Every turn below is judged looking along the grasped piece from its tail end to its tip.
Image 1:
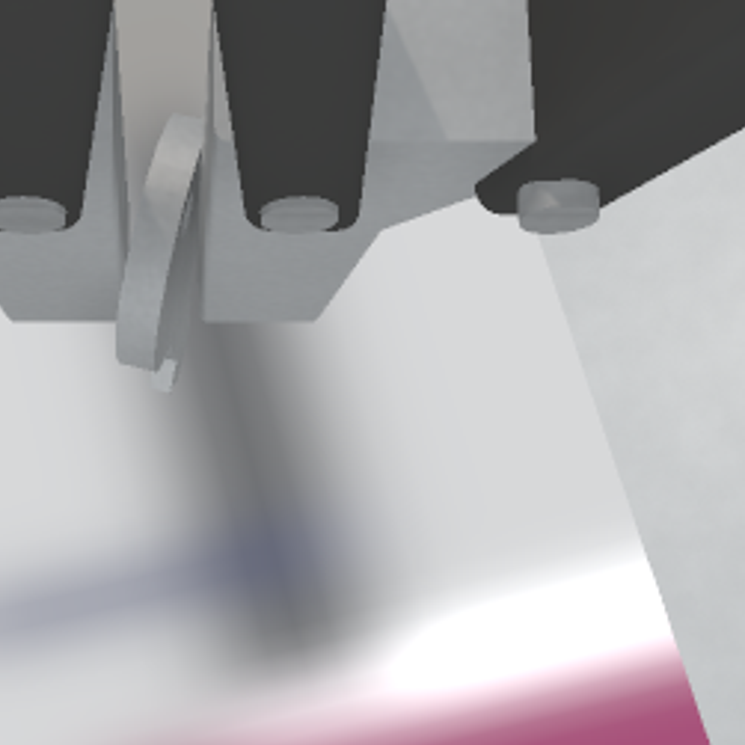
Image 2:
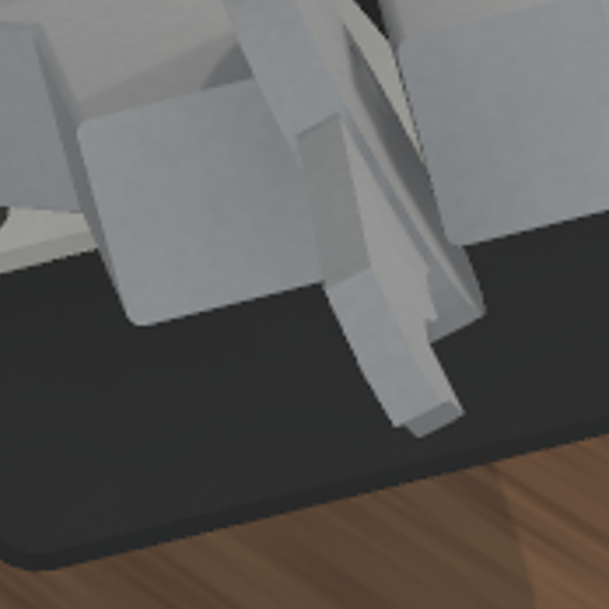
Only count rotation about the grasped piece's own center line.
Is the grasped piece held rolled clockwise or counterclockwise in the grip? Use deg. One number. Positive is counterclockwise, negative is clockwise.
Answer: -15
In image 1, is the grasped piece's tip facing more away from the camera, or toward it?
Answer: away
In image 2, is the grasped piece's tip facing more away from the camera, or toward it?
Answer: toward
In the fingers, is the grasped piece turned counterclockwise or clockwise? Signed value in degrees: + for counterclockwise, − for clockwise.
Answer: -15
